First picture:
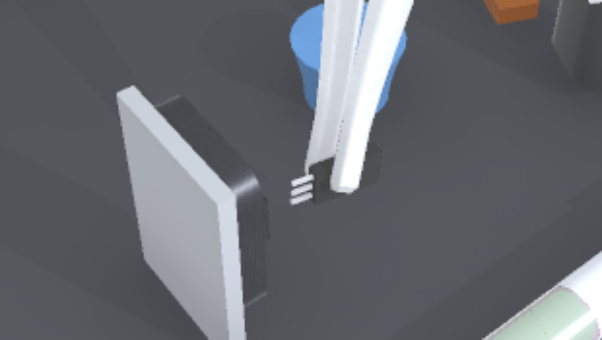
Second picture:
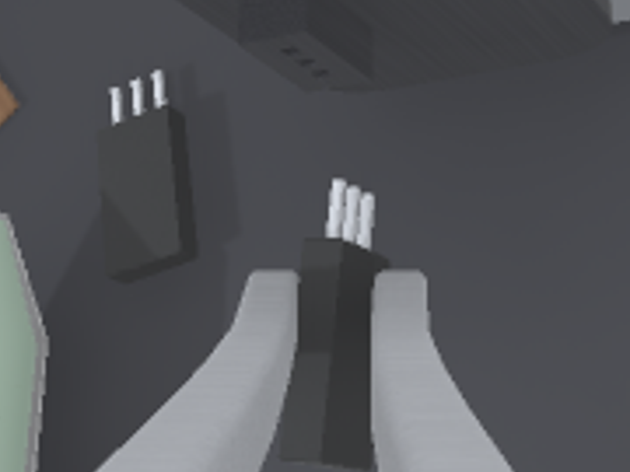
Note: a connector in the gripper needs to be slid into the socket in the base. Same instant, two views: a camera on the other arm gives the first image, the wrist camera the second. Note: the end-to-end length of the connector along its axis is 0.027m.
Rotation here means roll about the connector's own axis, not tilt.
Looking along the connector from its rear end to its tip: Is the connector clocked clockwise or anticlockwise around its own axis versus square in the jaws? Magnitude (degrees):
anticlockwise, 24°
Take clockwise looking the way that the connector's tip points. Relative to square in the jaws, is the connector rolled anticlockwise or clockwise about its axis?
anticlockwise
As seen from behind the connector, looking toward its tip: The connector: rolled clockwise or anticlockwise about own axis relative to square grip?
anticlockwise
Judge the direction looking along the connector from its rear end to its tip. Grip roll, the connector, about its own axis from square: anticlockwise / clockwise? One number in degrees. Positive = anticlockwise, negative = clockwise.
24
